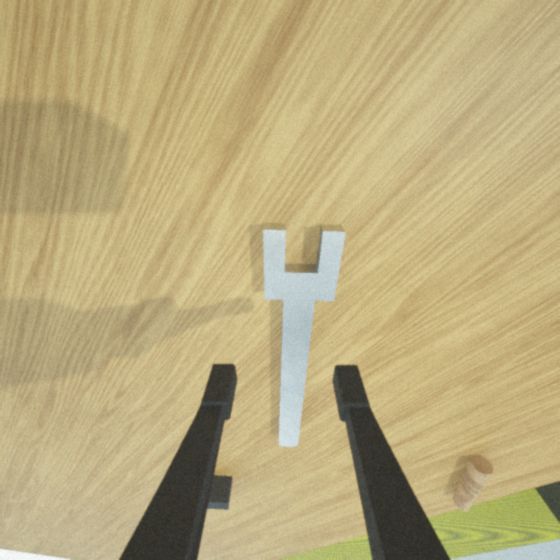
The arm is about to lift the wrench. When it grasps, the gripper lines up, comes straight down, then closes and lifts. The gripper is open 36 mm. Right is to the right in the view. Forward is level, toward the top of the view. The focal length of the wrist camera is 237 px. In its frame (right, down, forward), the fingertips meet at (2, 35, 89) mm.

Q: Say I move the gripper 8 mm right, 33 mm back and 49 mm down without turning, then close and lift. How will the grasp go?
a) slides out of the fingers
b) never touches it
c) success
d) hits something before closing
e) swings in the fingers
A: c
